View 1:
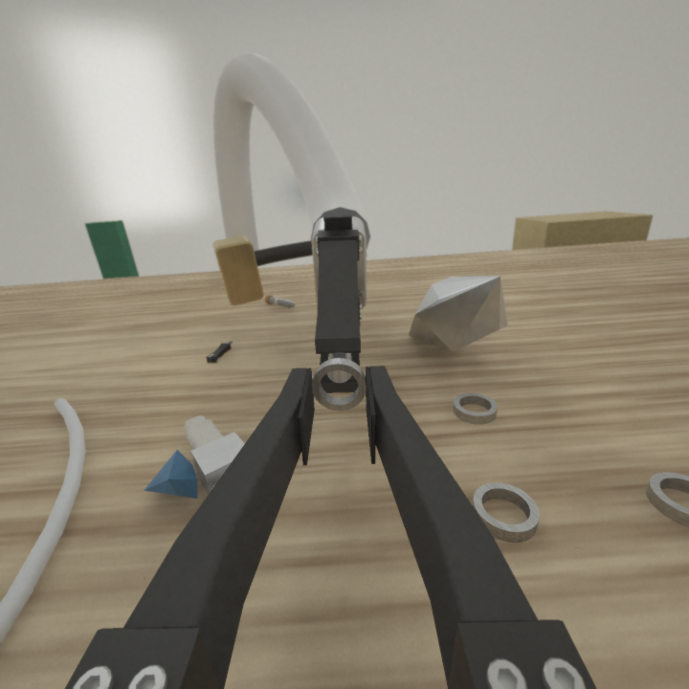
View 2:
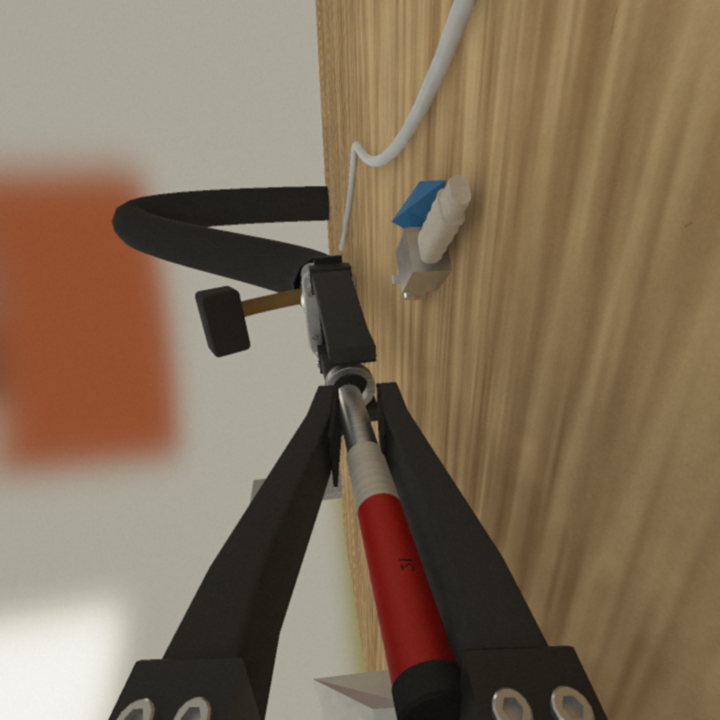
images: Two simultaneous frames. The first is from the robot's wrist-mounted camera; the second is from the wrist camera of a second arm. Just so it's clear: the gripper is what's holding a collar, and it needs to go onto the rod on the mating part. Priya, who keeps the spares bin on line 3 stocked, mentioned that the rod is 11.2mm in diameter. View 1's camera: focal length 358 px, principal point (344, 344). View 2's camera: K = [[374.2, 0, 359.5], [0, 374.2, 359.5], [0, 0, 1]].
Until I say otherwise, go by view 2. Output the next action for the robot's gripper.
Swing the collar's tail end 3° to the far side, pivoting on its leading end. Then push it straight on.
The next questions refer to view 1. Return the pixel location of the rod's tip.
(339, 372)
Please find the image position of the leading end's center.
(339, 381)
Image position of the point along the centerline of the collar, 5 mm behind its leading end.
(338, 387)
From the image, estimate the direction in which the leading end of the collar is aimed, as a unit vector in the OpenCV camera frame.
[0.05, -0.40, 0.91]
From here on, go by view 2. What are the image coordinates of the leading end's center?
(350, 390)
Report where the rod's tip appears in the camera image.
(348, 396)
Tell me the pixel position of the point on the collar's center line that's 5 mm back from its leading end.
(349, 384)
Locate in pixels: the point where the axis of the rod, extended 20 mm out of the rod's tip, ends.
(343, 376)
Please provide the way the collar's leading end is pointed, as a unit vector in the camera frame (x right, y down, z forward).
[0.15, 0.43, -0.89]
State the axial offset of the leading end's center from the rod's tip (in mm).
5.3 mm
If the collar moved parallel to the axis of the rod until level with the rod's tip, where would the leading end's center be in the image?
(352, 395)
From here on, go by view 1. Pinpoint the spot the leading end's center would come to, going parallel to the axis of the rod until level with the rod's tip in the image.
(339, 375)
